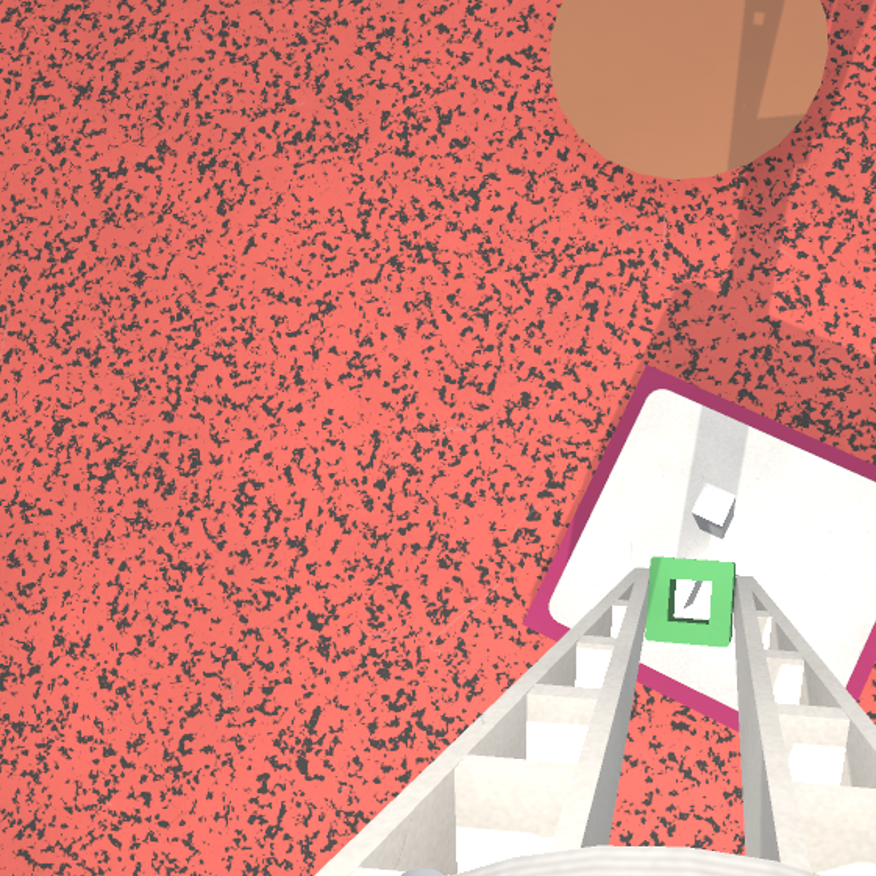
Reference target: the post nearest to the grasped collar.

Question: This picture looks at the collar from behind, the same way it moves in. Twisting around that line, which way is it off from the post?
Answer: Counterclockwise.
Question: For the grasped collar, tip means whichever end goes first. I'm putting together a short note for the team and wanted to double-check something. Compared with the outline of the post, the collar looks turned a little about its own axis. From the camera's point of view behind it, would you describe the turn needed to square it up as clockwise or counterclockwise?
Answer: Clockwise
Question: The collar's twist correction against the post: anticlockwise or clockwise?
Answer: The twist correction is clockwise.
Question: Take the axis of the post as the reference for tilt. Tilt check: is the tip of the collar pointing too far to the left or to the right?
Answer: right
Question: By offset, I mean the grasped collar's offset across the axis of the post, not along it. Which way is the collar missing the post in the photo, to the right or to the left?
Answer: It's missing it to the right.
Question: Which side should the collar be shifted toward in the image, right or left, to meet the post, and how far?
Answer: Left, 4.2 mm
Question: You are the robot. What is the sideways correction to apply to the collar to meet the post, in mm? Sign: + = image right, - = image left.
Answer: -4.2 mm
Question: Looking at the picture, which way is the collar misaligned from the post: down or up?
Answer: Down
